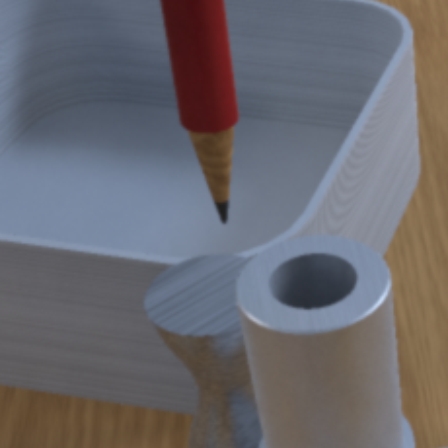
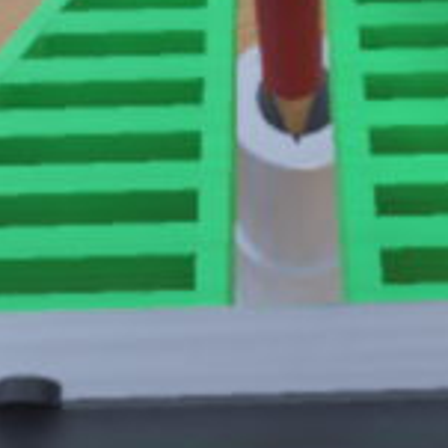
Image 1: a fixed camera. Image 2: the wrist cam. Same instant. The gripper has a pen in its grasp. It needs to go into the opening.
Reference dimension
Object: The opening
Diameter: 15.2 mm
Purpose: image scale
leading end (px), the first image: (224, 222)
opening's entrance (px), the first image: (313, 280)
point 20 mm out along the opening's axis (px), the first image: (299, 185)
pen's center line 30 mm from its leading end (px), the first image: (200, 60)
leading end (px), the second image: (297, 141)
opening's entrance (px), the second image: (298, 96)
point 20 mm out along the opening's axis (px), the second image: (298, 33)
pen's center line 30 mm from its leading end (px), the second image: (289, 32)
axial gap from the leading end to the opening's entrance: 11 mm
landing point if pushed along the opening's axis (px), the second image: (297, 172)
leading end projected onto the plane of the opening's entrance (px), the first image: (234, 272)
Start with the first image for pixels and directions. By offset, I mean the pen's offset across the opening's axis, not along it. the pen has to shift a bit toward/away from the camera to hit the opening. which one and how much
toward, 5 mm
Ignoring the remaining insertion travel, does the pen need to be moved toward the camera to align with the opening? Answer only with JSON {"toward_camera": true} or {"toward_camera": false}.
{"toward_camera": true}
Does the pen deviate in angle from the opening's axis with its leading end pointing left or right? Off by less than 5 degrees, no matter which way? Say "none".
none
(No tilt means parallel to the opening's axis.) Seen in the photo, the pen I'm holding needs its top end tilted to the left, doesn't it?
Yes
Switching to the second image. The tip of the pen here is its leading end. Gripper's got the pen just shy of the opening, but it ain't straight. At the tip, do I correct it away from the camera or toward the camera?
Away
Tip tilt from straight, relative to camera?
2° toward the camera.
